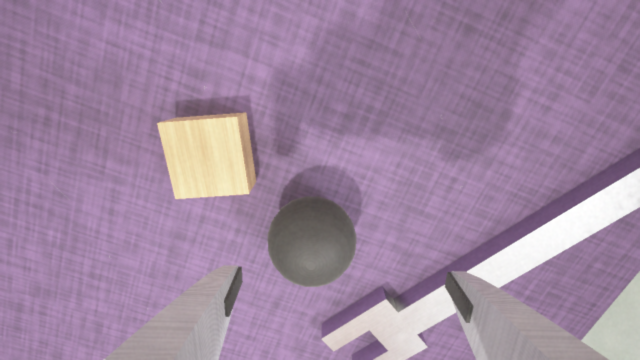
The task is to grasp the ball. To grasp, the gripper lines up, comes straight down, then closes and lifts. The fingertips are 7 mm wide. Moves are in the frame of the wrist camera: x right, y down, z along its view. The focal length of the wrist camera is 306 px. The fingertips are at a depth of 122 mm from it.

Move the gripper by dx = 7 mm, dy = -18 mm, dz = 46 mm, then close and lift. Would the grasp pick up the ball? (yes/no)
no

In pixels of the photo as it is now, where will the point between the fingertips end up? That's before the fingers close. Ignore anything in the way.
[350, 216]

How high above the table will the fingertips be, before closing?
28 mm

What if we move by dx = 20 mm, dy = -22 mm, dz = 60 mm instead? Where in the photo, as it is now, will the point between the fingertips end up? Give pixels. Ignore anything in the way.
[369, 207]

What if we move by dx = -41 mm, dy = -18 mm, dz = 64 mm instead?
[268, 212]

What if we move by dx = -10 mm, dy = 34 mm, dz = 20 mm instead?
[318, 337]

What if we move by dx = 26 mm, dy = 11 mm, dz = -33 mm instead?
[443, 350]

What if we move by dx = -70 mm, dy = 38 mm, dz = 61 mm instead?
[218, 308]

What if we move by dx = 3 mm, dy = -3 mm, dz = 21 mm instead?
[347, 255]
